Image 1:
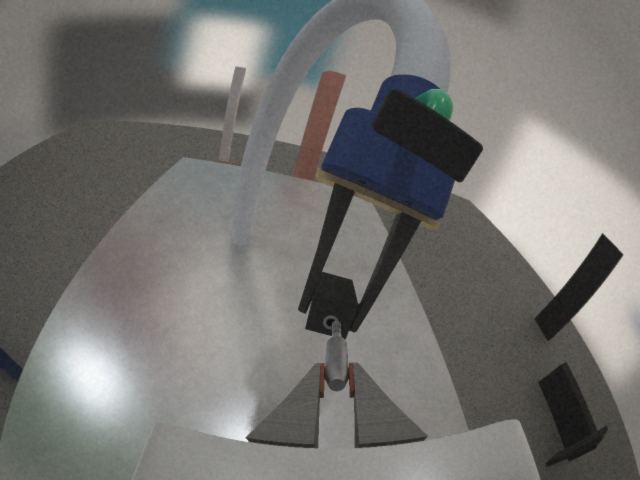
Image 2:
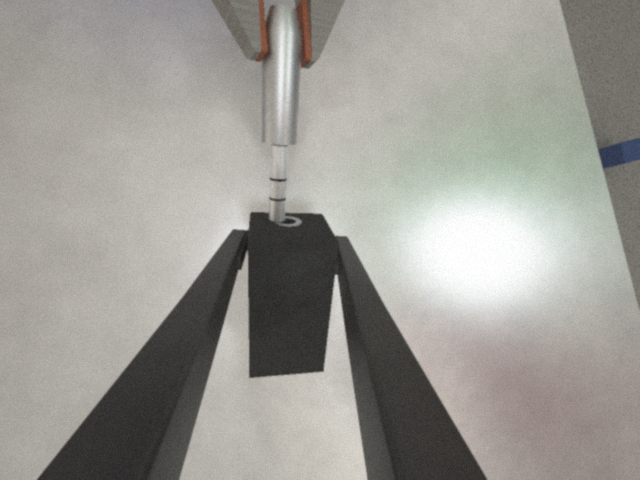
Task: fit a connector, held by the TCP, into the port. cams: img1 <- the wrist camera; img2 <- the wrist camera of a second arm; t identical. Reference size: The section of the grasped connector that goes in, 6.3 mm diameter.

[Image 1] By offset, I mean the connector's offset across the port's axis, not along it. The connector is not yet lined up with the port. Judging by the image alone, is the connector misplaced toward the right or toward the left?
Toward the right

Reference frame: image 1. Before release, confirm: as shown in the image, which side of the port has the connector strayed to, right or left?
Right

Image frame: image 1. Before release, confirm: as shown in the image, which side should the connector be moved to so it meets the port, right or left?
Left
